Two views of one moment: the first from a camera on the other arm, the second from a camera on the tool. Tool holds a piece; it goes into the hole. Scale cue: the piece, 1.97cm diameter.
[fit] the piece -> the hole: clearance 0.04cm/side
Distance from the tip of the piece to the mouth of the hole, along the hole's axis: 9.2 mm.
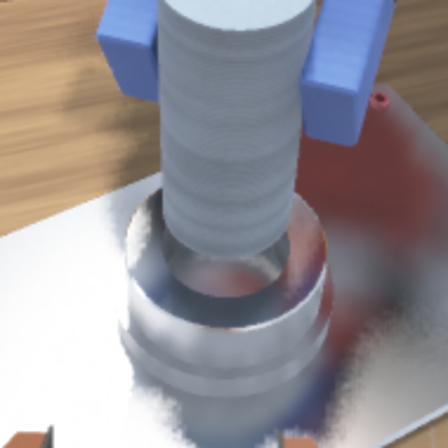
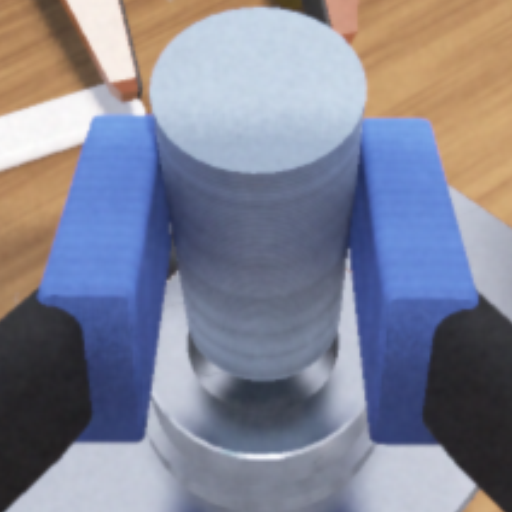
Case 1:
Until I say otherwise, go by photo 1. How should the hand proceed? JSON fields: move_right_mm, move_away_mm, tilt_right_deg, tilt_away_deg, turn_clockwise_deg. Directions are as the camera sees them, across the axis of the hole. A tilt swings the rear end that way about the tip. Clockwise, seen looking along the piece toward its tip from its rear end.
{"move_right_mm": 0.1, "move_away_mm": -0.1, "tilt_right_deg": 0, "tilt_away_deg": 0, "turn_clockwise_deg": 0}
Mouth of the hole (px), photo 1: [226, 244]
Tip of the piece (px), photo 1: [227, 207]
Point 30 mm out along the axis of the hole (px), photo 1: [232, 110]
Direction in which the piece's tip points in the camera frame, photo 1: [-0.03, 0.61, 0.79]
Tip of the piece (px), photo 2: [263, 308]
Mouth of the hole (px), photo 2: [263, 339]
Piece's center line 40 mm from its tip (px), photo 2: [258, 110]
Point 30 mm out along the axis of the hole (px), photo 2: [260, 219]
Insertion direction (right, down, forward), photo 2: [-0.01, 0.57, 0.82]
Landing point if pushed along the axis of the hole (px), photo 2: [264, 340]
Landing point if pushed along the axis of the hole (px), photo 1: [225, 244]

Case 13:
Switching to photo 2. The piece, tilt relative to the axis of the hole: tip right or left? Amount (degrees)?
0°
